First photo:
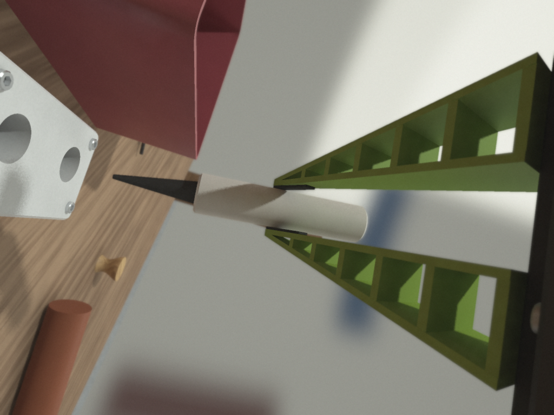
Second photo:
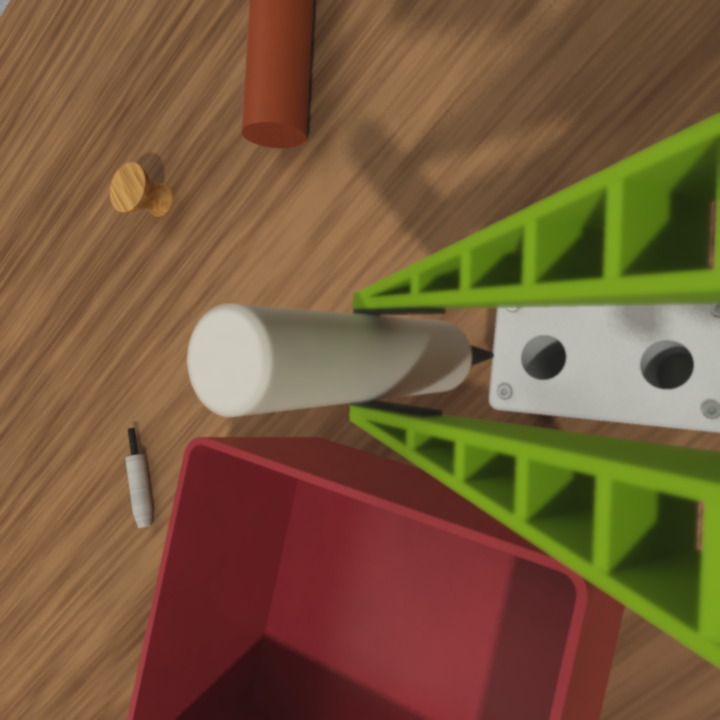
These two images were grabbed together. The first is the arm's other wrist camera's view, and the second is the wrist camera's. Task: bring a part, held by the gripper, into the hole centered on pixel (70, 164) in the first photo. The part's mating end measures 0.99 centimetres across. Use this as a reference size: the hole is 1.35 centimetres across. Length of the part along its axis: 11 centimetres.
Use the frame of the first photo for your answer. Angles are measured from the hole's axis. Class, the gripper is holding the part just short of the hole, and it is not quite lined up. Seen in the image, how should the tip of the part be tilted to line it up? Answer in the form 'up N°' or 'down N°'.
up 6°
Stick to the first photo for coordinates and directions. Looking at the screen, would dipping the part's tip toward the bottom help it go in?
No
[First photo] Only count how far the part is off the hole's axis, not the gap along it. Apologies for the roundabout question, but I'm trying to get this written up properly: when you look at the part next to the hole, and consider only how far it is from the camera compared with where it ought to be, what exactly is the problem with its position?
It's too far from the camera
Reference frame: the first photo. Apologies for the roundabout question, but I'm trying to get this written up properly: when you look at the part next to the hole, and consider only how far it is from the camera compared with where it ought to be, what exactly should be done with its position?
Move it closer to the camera
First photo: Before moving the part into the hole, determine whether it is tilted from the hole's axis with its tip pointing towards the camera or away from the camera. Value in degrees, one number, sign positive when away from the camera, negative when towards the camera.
-2
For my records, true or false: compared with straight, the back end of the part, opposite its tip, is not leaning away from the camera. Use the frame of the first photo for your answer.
False
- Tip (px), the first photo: (113, 176)
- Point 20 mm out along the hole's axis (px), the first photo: (126, 181)
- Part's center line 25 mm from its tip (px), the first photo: (176, 188)
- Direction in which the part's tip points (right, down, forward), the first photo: [-0.96, -0.19, -0.20]
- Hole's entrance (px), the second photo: (543, 357)
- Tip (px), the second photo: (490, 355)
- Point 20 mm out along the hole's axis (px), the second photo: (522, 350)
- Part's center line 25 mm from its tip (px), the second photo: (454, 355)
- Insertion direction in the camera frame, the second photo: [0.51, 0.10, 0.86]
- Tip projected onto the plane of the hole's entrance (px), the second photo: (503, 358)
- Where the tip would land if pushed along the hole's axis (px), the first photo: (84, 167)
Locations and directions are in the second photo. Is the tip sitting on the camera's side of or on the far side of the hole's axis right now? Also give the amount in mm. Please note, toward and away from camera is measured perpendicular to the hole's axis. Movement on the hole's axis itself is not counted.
11.4 mm to the far side
